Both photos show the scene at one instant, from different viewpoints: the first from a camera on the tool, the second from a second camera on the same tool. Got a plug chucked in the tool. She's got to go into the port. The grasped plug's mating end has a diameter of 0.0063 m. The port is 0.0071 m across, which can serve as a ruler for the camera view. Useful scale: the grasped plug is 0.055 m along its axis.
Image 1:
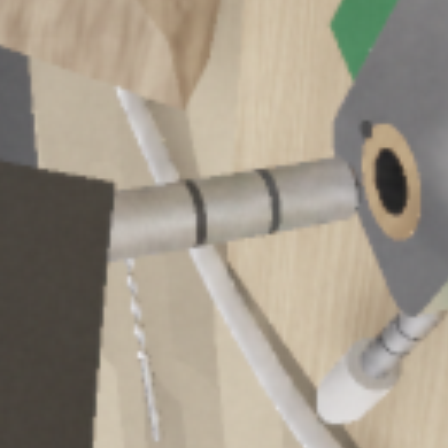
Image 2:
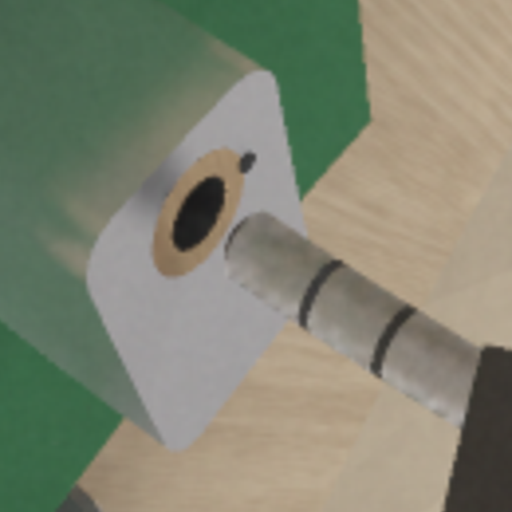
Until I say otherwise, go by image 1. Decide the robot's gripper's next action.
It's lined up and straight, so guide it straight in.
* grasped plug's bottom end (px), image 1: (349, 186)
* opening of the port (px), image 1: (390, 182)
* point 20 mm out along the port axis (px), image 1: (205, 216)
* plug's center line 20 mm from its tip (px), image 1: (159, 218)
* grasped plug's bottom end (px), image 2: (240, 239)
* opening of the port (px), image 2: (198, 213)
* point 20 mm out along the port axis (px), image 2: (379, 333)
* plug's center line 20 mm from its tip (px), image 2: (428, 362)
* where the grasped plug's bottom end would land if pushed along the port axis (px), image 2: (200, 212)
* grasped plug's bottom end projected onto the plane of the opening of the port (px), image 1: (390, 179)
